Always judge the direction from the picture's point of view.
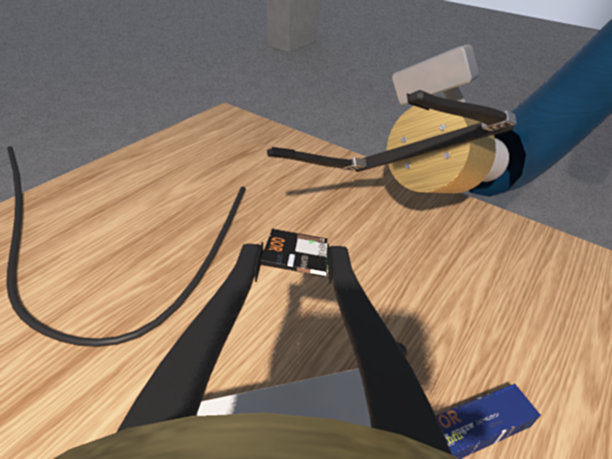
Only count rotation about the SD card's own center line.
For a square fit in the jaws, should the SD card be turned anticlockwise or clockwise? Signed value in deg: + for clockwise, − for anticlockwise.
-8

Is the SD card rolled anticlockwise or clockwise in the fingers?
Clockwise
